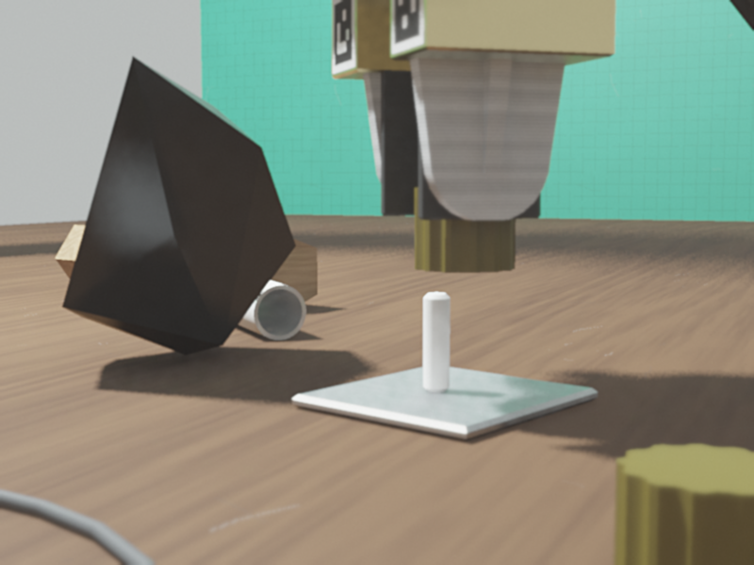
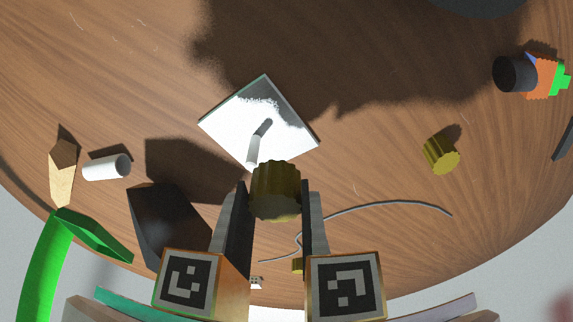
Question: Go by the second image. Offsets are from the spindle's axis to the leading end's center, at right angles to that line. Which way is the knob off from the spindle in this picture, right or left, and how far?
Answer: Right, 11 mm
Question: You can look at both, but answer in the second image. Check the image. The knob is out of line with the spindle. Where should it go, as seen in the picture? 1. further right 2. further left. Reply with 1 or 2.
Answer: 2
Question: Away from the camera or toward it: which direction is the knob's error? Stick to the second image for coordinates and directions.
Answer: Toward the camera.
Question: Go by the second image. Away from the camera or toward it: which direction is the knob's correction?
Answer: Away from the camera.
